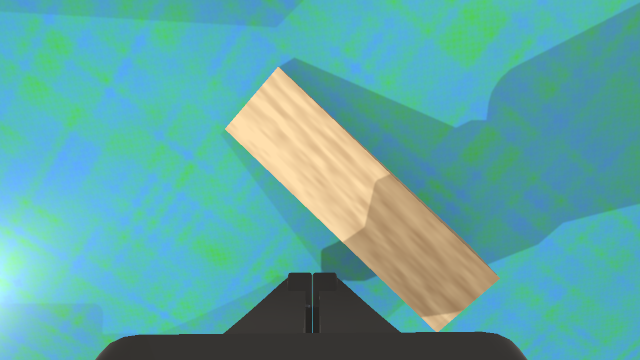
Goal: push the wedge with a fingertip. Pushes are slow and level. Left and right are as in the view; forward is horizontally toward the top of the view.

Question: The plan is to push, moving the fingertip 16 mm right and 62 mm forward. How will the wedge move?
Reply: It slides, and turns clockwise by about 45° (seen from above).

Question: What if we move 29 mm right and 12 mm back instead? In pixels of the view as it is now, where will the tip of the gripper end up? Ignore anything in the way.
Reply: (389, 316)

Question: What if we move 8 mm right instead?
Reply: (334, 288)
